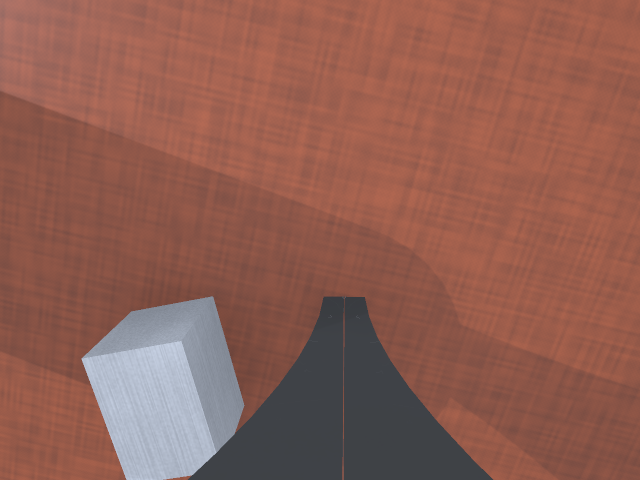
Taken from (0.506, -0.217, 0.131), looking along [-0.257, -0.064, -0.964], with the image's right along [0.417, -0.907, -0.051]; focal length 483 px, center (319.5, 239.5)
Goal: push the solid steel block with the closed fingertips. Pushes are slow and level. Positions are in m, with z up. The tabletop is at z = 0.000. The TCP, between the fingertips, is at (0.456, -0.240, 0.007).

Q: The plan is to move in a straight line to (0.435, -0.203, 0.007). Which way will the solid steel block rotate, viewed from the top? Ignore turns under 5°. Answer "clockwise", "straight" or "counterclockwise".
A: counterclockwise
